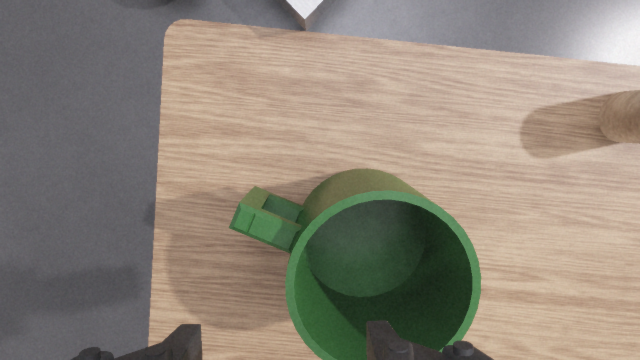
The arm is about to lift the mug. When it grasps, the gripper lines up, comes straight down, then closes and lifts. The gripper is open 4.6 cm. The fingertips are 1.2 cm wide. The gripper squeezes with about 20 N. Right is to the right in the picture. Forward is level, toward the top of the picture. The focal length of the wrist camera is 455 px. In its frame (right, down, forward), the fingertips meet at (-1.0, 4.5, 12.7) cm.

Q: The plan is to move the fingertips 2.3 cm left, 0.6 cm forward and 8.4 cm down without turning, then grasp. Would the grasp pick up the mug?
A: No
